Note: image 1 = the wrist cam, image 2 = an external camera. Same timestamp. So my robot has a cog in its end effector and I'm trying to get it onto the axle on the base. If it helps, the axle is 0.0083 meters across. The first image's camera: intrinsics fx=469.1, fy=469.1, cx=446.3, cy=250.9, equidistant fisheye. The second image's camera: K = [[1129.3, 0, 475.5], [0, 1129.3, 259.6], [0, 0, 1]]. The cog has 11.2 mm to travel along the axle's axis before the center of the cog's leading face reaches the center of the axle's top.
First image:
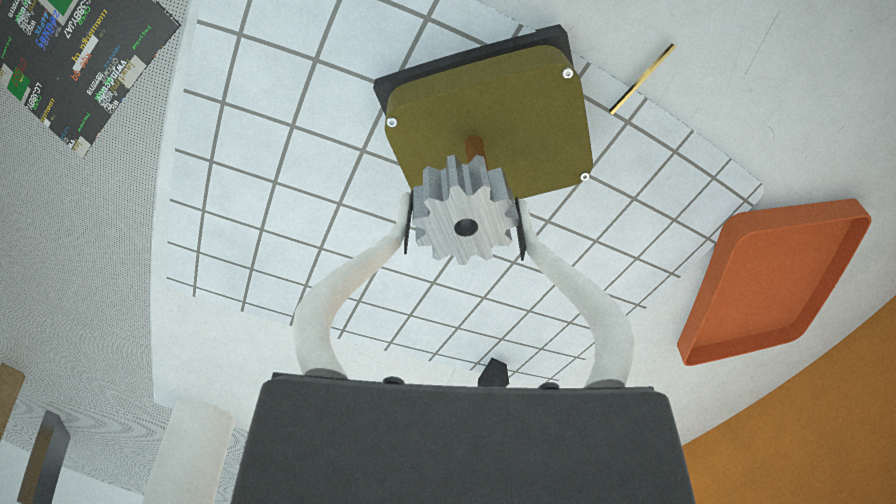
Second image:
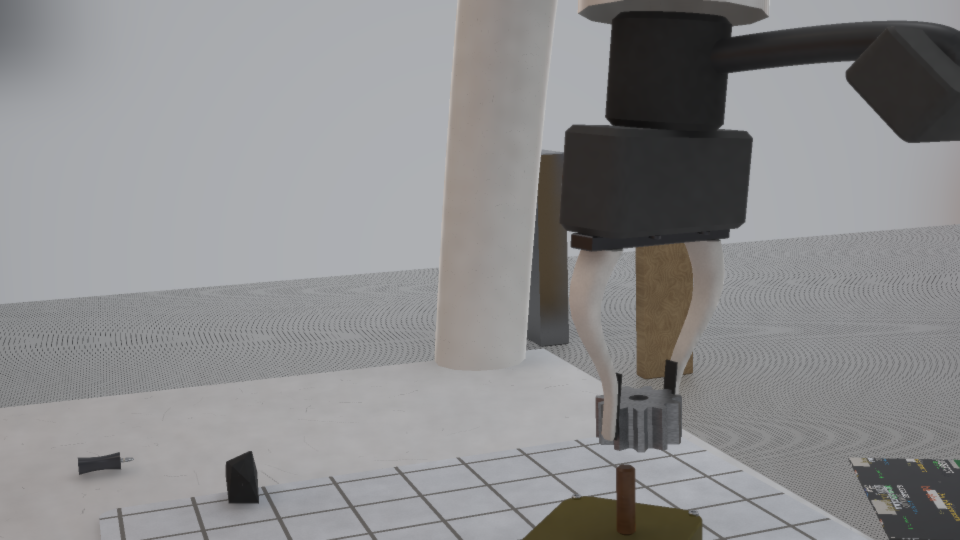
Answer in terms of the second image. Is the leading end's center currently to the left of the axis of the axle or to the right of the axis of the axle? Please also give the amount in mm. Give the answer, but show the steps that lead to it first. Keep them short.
Leading end at [639, 438], axle at [625, 466]
Gap along the axis ≈ 11.2 mm
Pushed straight on, it lands at [639, 462]
Its miss has a component of 13.8 px to the right
Scale that way ≈ 2.32 px/mm
Offset = 13.8 / 2.32 = 5.9 mm
Answer: right, 5.9 mm
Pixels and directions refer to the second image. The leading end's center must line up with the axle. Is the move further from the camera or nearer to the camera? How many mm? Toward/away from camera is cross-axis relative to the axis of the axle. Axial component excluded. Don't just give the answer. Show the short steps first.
The second image: leading end at [639, 438], axle at [625, 466]
The first image: leading end at [461, 195], axle at [480, 181]
Let g be the gap along the axis, d the offset away from the second image's camera, and s the offset to the right in the second image
s ≈ 6.0 mm
In the second image it looks 12.4 mm out along the axis: 0.94 g + 0.33 d = 12.4
In the first image it looks -7.6 mm across the axis (right is positive): -0.9 d - 0.43 s = -7.6
Solving: g = 11.2 mm, d = 5.6 mm
Answer: nearer, 5.6 mm
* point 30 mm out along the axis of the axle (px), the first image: [488, 231]
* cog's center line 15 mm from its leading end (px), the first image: [465, 221]
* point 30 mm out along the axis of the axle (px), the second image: [624, 399]
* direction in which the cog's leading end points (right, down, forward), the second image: [0.04, 0.98, 0.17]
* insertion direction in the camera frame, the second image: [0.03, 0.99, 0.16]
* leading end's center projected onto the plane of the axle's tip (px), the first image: [460, 178]
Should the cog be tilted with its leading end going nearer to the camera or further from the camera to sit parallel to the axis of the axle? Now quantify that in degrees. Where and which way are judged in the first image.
0 deg
